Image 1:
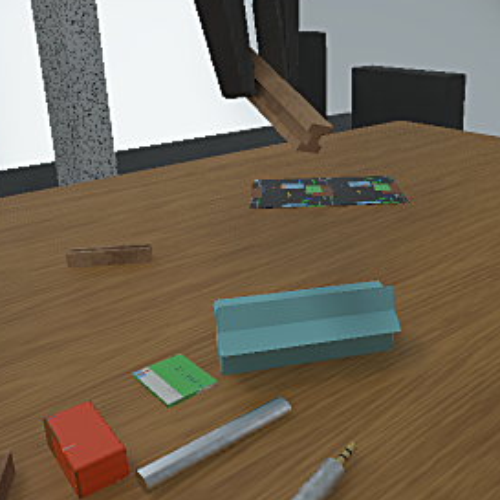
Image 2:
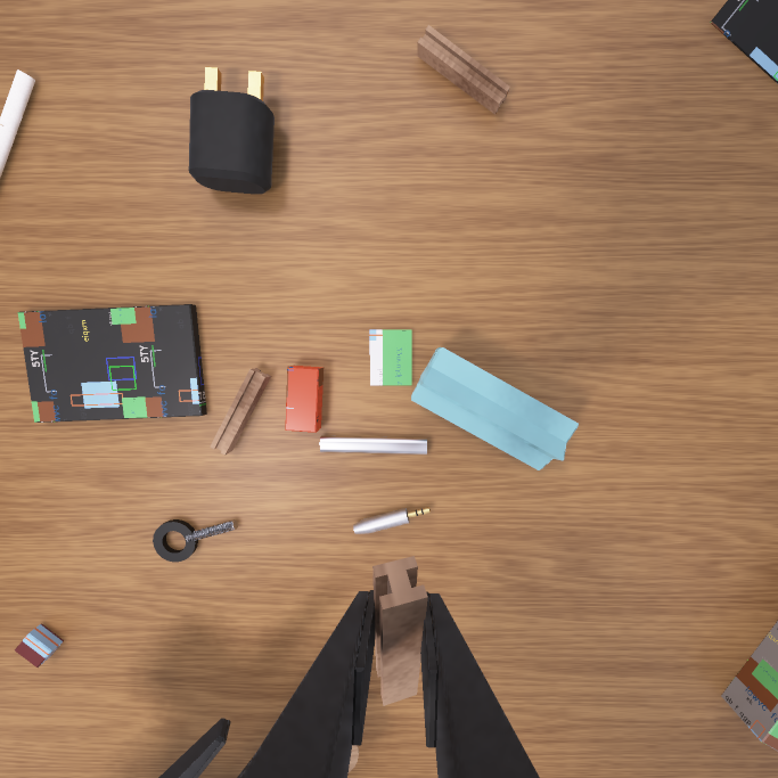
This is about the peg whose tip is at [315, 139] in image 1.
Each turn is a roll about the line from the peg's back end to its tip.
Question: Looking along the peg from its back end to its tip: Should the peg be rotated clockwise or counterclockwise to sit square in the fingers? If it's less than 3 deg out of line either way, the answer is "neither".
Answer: Clockwise
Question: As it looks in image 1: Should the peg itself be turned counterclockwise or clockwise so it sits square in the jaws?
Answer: Counterclockwise
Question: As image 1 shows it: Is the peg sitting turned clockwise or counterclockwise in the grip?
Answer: Clockwise
